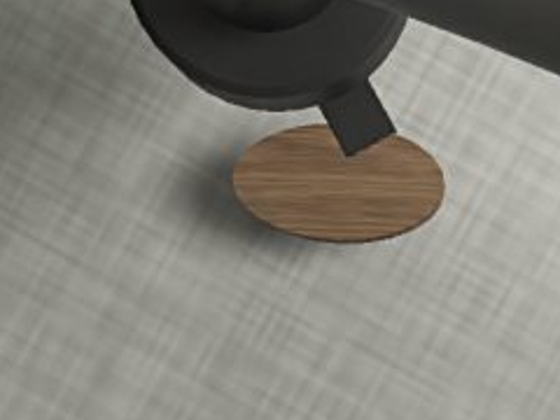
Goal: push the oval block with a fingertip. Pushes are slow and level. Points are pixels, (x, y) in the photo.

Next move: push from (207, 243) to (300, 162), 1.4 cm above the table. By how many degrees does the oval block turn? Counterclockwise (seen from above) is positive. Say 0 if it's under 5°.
-27
